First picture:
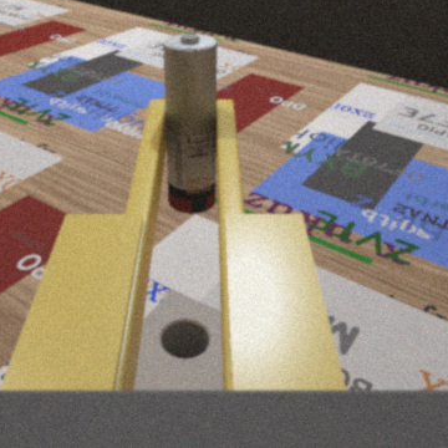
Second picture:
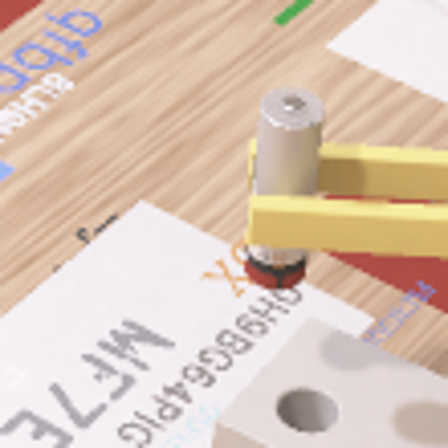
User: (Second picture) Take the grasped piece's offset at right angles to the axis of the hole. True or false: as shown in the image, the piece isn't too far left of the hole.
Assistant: False

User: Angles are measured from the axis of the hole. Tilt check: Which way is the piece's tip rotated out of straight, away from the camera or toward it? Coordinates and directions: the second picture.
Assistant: The tip is rotated 2.3° away from the camera.

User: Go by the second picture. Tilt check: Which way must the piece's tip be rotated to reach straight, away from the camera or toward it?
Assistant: The tip must be rotated 2.3° toward the camera.

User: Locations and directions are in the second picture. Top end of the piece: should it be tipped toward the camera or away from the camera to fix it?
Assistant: away
